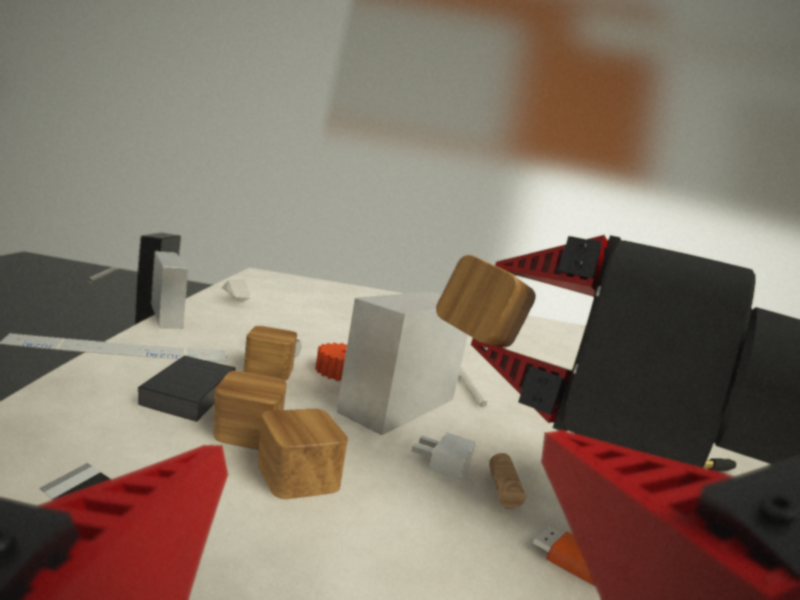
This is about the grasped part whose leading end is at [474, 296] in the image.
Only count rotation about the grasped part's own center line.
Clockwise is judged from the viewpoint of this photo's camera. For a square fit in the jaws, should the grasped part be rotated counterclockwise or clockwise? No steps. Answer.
counterclockwise
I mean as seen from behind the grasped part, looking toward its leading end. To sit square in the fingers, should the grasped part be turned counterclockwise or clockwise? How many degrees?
clockwise, 11 degrees
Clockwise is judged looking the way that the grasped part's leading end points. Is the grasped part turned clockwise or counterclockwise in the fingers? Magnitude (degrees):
counterclockwise, 11 degrees
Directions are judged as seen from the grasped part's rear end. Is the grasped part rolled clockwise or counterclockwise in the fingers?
counterclockwise
